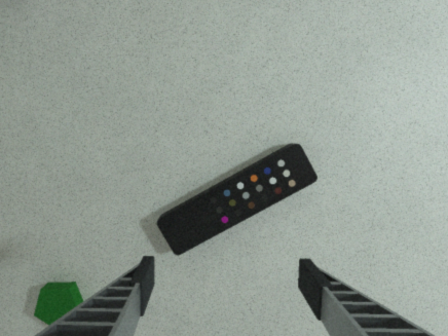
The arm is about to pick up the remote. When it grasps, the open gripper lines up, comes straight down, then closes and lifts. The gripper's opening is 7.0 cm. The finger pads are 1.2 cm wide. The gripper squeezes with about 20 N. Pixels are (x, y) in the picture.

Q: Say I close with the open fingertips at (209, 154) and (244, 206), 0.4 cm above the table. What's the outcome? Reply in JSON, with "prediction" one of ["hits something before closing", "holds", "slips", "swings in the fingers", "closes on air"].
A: {"prediction": "hits something before closing"}
